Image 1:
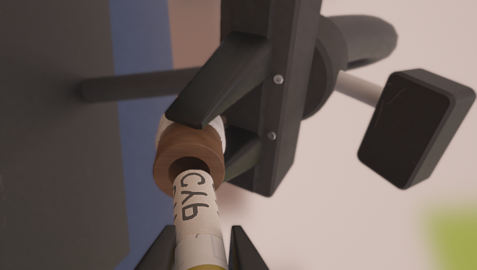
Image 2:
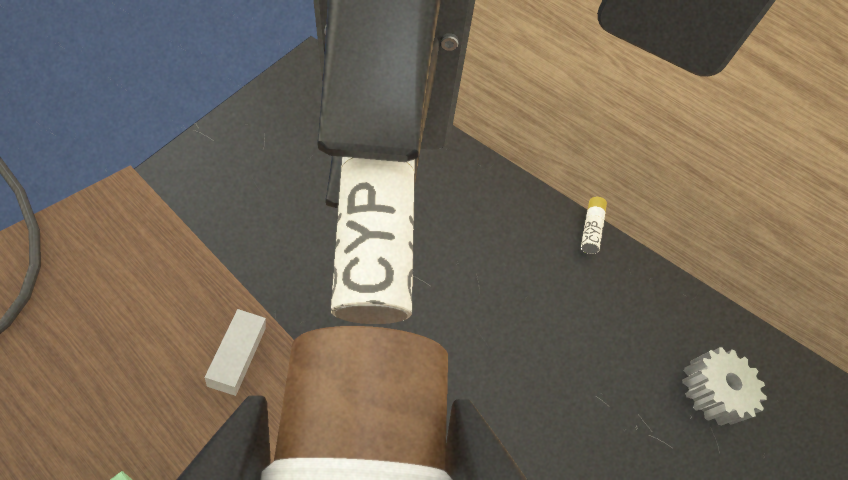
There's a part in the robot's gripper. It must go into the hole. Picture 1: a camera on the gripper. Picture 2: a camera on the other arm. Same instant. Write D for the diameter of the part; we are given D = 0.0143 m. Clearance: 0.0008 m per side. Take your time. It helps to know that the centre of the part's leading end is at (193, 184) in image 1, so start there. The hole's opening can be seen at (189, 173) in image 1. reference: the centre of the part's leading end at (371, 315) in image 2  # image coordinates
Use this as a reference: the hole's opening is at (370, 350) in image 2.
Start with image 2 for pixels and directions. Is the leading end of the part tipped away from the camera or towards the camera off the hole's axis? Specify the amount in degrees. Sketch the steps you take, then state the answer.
Leading end at (371, 315)
20 mm back along its center line: (376, 212)
If it were straight, that would be at (380, 217)
The difference has a component of 4.4 px towards the camera
At about 2.57 px/mm, that's 4.4 / 2.57 = 1.7 mm
Its rear end leans asin(1.7 / 20) = 5° that way, so its leading end points away from the camera
Answer: 5° away
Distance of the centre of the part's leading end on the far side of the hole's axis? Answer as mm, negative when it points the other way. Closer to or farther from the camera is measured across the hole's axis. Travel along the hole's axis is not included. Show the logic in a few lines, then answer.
Image 2: leading end at (371, 315), hole at (370, 350)
Image 1: leading end at (193, 184), hole at (189, 173)
Let g be the gap along the axis, d the offset away from image 2's camera, and s the offset to the right in image 2
s ≈ -0.5 mm
In image 2 it looks 6.1 mm out along the axis: 0.96 g - 0.28 d = 6.1
In image 1 it looks 1.7 mm across the axis (right is positive): -1.0 d - 0.08 s = 1.7
Solving: g = 5.9 mm, d = -1.7 mm
Answer: -1.7
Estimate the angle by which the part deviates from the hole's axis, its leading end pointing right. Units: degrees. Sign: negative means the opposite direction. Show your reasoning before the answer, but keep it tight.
Leading end at (371, 315)
20 mm back along its center line: (376, 212)
If it were straight, that would be at (380, 217)
The difference has a component of 4.6 px left
At about 5.22 px/mm, that's 4.6 / 5.22 = 0.9 mm
Its rear end leans asin(0.9 / 20) = 3° that way, so its leading end points right
Answer: 3
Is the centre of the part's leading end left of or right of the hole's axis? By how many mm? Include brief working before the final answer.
Leading end at (371, 315), hole at (370, 350)
Gap along the axis ≈ 5.9 mm
Pushed straight in, it lands at (368, 347)
Its miss has a component of 2.7 px left
Scale that way ≈ 5.78 px/mm
Offset = 2.7 / 5.78 = 0.5 mm
Answer: 0.5 mm left
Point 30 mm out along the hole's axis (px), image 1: (185, 235)
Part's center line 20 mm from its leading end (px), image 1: (197, 227)
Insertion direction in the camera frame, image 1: [-0.09, -0.49, 0.87]
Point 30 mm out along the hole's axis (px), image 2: (383, 203)
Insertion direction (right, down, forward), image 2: [-0.05, 0.88, -0.47]
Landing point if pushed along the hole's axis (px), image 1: (193, 174)
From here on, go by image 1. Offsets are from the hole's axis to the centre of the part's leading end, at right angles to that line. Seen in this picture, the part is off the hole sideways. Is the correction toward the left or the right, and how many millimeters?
Toward the left, 1.7 mm
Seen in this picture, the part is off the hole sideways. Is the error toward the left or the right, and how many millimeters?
Toward the right, 1.7 mm
